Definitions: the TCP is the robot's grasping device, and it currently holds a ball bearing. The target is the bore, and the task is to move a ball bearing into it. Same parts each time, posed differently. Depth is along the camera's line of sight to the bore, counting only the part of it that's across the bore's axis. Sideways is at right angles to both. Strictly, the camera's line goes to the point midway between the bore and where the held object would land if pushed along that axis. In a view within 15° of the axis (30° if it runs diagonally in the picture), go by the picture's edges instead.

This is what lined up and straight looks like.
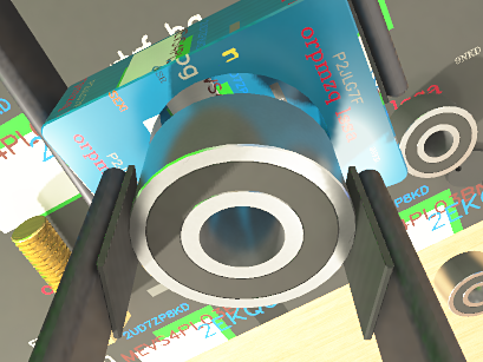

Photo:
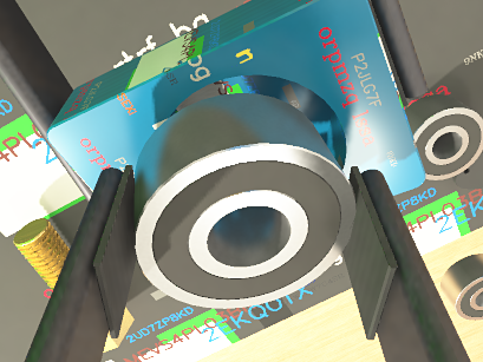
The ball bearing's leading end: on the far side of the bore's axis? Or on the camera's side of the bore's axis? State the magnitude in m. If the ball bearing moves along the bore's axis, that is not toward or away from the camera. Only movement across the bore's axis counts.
Far side, 0.0010 m
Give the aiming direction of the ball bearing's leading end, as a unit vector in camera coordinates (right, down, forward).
[-0.17, -0.54, 0.82]

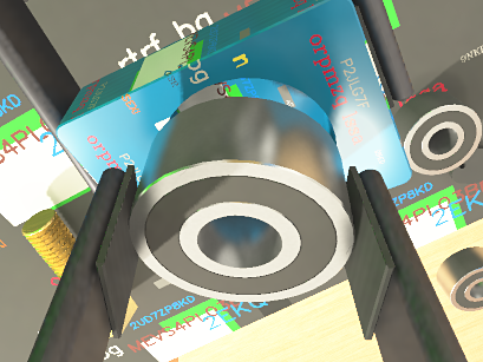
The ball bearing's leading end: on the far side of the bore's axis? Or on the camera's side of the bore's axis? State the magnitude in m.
Camera's side, 0.0031 m
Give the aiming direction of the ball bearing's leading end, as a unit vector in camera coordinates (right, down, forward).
[0.07, -0.63, 0.77]

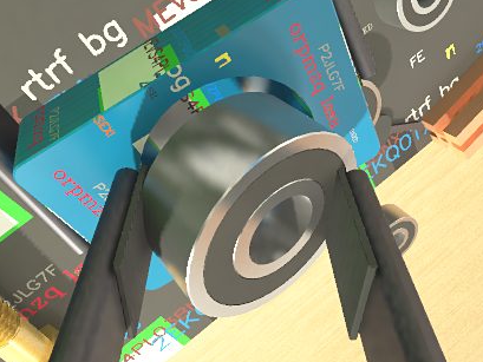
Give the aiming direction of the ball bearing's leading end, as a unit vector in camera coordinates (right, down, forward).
[-0.59, -0.46, 0.67]

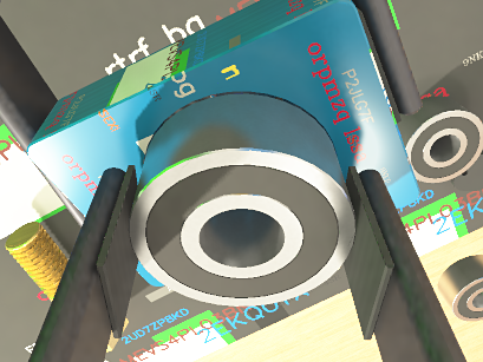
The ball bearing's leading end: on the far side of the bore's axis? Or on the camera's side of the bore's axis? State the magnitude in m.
0.0000 m
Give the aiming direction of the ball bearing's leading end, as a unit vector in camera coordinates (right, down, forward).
[0.01, -0.57, 0.82]

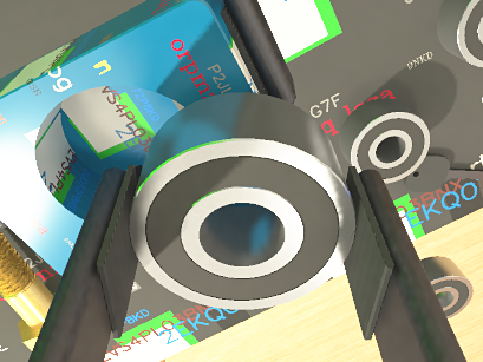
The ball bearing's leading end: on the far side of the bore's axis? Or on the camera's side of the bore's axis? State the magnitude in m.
Camera's side, 0.0054 m
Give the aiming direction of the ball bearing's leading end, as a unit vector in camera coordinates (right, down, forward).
[0.01, -0.51, 0.86]

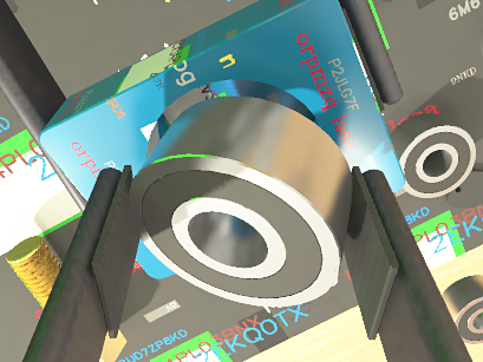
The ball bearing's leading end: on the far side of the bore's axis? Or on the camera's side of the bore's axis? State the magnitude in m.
Camera's side, 0.0016 m
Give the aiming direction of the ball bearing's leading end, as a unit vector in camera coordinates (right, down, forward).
[0.33, -0.61, 0.73]

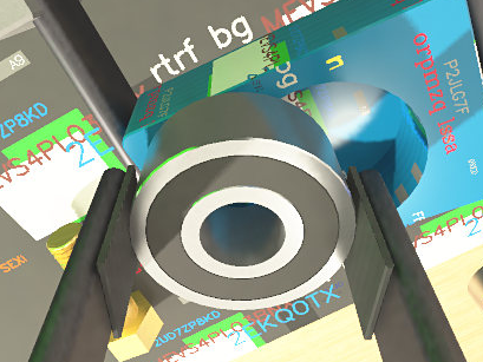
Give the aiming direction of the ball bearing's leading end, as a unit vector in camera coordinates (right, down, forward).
[0.00, -0.50, 0.86]
